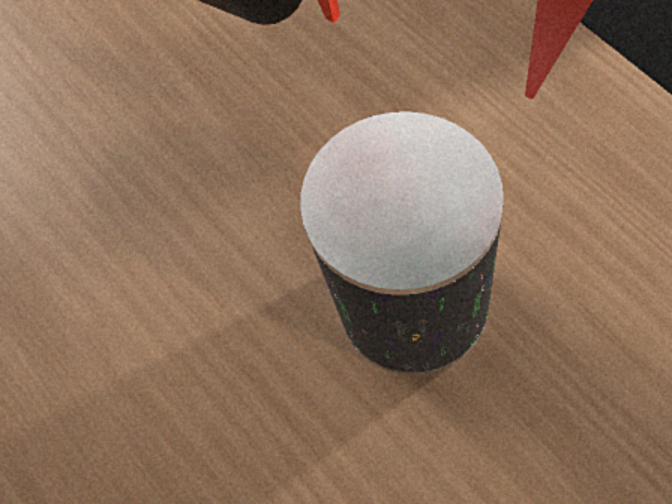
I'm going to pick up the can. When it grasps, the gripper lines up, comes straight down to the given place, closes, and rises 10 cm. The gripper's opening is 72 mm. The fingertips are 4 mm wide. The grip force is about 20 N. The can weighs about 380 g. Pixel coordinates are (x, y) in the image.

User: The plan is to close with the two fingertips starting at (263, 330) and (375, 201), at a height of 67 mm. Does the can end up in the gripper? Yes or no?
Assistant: No
